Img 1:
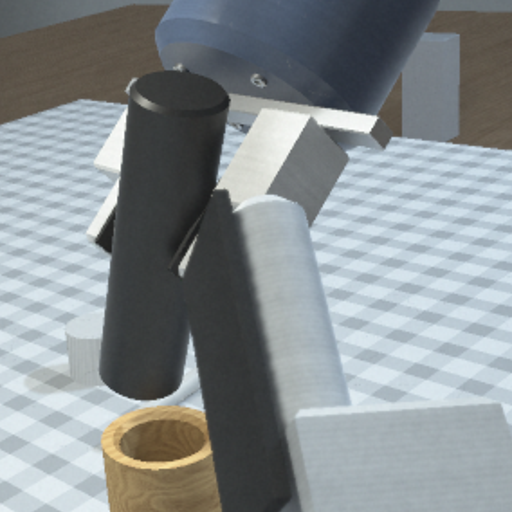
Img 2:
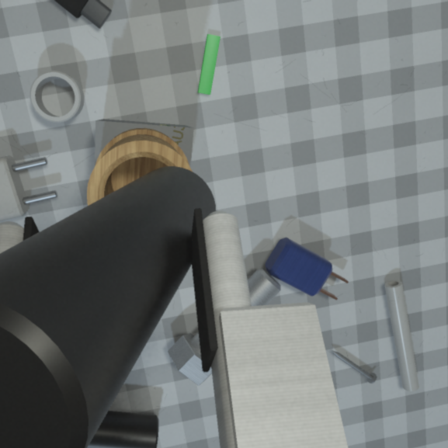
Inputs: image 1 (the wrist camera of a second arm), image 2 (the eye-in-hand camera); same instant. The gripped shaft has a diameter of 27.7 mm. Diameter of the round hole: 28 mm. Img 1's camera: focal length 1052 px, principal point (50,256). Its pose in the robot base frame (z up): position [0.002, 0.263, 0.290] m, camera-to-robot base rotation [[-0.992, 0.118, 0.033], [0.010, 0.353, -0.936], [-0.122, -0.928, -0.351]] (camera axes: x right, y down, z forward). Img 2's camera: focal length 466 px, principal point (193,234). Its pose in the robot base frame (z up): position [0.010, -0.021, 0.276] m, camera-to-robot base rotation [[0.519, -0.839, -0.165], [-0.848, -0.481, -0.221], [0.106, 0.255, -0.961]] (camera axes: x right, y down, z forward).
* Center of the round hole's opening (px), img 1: (161,435)
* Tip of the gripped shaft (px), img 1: (140,375)
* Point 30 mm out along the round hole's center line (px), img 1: (153,353)
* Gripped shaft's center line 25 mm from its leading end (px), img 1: (148,314)
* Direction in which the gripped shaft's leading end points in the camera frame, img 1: [-0.06, 0.82, 0.56]
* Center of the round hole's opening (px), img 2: (143,196)
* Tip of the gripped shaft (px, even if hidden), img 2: (174,208)
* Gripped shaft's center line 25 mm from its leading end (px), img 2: (153,229)
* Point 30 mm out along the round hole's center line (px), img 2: (143,215)
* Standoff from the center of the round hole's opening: 18 mm
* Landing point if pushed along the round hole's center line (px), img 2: (170,198)
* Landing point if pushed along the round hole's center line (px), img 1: (145,423)
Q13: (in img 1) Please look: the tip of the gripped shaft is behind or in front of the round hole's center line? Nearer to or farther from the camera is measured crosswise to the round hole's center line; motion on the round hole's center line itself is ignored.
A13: Behind
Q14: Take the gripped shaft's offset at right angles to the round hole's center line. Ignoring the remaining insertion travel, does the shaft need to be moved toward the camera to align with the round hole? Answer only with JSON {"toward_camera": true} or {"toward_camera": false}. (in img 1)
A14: {"toward_camera": true}
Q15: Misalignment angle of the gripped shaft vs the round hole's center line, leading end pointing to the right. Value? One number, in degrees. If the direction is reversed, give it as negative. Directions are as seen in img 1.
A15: -10.7
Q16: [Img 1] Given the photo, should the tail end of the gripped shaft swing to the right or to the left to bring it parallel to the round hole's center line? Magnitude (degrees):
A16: Left, 10.7°
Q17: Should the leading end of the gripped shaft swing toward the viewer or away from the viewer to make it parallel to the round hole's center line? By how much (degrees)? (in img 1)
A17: Toward, 13.4°
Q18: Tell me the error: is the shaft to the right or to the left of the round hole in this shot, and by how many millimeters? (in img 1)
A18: To the left, 5 millimeters
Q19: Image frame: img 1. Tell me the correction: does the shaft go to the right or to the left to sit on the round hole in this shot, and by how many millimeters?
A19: To the right, 5 millimeters
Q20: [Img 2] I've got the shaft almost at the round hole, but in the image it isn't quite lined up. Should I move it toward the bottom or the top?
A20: top
